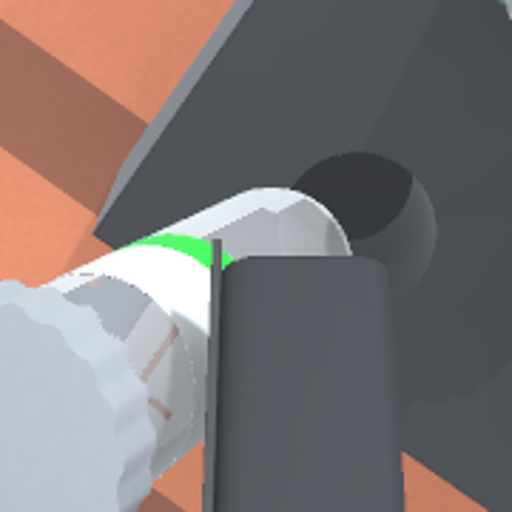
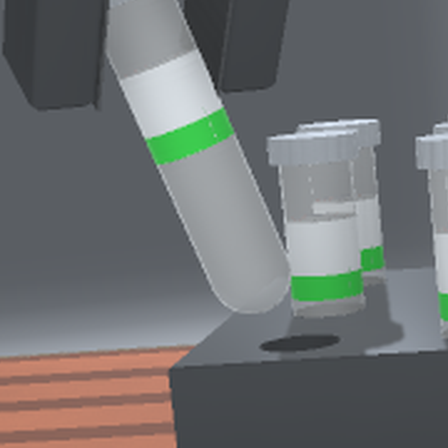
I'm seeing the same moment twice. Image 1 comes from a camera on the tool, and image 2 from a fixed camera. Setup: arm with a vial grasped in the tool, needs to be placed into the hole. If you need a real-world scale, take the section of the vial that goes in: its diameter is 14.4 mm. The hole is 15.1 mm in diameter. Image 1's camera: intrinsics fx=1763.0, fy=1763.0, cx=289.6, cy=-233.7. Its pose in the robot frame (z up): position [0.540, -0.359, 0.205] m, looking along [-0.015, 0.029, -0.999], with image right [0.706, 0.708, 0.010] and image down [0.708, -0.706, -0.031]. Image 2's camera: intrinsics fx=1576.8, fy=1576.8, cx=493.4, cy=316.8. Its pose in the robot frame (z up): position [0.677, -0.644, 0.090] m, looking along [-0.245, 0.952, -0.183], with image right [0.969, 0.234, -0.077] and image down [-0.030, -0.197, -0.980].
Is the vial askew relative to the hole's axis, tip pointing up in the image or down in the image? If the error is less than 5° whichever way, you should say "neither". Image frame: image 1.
neither
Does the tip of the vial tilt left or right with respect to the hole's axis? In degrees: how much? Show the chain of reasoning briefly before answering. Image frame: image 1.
Tip at (294, 257)
50 mm back along its center line: (71, 398)
If it were straight, that would be at (304, 454)
The difference has a component of 234.5 px left
At about 15.77 px/mm, that's 234.5 / 15.77 = 14.9 mm
Its rear end leans asin(14.9 / 50) = 17° that way, so its tip points right
Final answer: Right, 17°
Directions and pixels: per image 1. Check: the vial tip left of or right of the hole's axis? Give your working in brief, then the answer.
Tip at (294, 257), hole at (357, 231)
Gap along the axis ≈ 7.3 mm
Pushed straight in, it lands at (293, 238)
Its miss has a component of 64.0 px left
Scale that way ≈ 10.49 px/mm
Offset = 64.0 / 10.49 = 6.1 mm
Final answer: Left
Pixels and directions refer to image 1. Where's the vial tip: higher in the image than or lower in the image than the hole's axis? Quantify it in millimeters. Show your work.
Tip at (294, 257), hole at (357, 231)
Gap along the axis ≈ 7.3 mm
Pushed straight in, it lands at (293, 238)
Its miss has a component of 6.7 px down in the image
Scale that way ≈ 10.57 px/mm
Offset = 6.7 / 10.57 = 0.6 mm
Final answer: Lower, 0.6 mm
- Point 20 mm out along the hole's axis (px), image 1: (368, 286)
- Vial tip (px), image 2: (266, 309)
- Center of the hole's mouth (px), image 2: (300, 343)
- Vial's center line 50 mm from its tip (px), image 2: (149, 45)
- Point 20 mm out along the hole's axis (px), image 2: (289, 234)
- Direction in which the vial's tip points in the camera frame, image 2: [0.35, 0.89, 0.28]
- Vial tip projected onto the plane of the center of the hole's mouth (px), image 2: (270, 349)
